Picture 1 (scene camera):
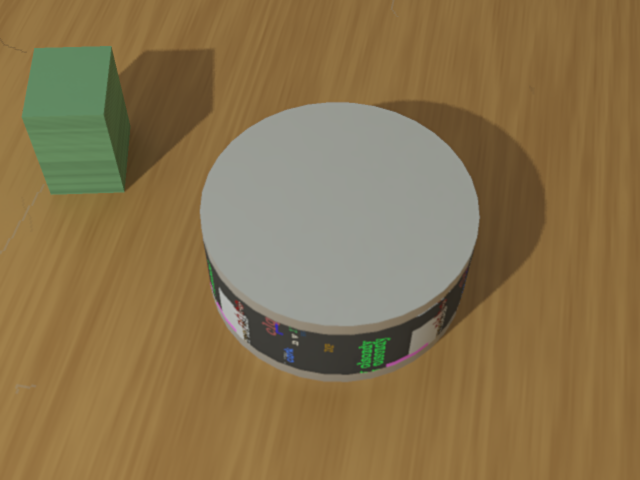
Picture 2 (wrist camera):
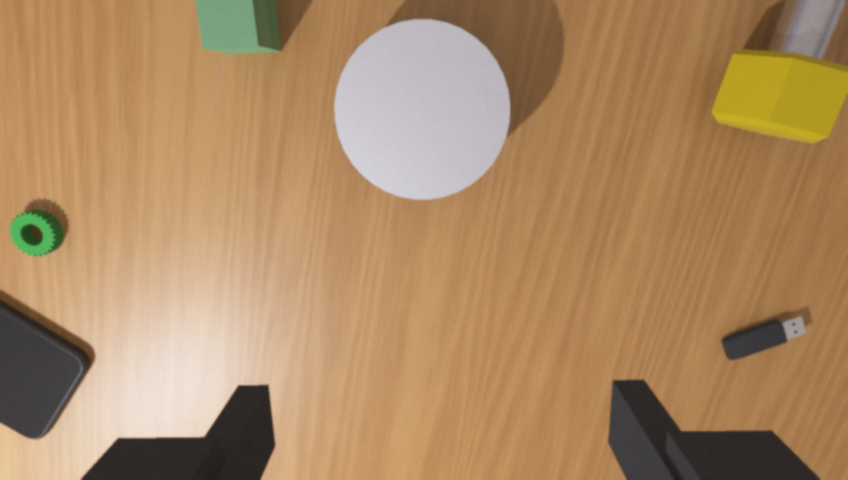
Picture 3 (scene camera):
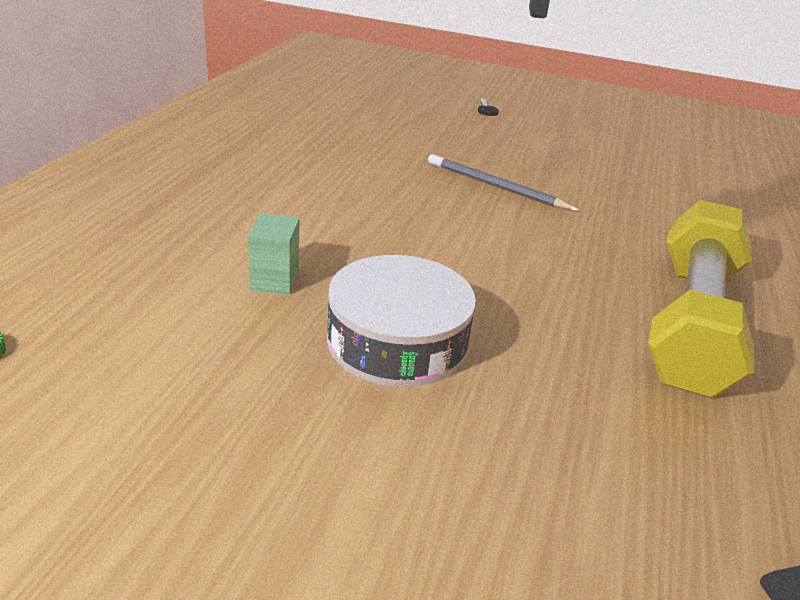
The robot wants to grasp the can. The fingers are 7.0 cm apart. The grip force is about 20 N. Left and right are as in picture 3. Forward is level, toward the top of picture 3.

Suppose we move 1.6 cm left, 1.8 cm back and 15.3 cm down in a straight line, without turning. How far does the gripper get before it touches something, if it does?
All the way
